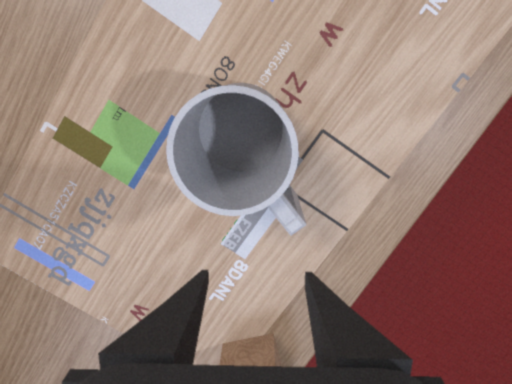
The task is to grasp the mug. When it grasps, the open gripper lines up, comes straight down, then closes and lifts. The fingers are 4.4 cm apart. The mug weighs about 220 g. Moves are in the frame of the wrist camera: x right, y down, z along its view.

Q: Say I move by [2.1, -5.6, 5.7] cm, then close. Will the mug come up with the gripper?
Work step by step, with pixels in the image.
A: Open fingertips: [255, 163] and [328, 164]
Their height above the table: 8.2 cm
Way in: clear.
The fingers overlap it by 2.0 cm from their tips.
Width at the pads: 0.6 cm
Once gripped, the pads press on it head-on.
Weight: about 220 g
Center of mass: [243, 145], 2.9 cm horizontally from the middle of where it's gripped
The pads can hold that.
Answer: Yes

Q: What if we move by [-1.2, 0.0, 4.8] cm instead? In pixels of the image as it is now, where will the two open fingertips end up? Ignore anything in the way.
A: [198, 258] and [274, 260]

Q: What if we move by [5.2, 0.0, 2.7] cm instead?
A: [312, 265] and [396, 267]
